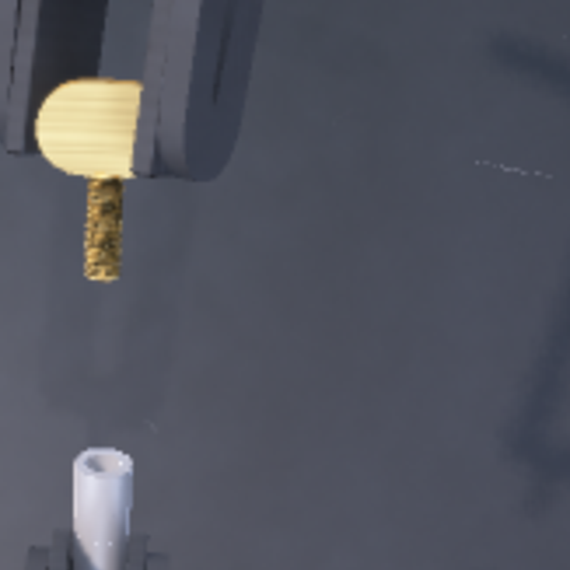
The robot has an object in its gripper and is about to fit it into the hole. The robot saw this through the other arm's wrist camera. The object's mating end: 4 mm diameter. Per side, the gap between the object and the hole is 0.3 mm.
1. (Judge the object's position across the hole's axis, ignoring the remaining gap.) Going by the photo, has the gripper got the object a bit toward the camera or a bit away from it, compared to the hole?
A bit toward the camera, 1.8 mm.
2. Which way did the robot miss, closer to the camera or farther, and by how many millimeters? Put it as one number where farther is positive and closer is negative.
-1.8 mm
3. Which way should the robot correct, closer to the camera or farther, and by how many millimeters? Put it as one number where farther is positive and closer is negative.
+1.8 mm
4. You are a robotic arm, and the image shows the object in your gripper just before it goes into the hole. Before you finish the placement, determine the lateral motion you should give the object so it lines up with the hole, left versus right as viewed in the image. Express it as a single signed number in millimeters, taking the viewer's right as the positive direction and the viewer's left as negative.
+0.9 mm
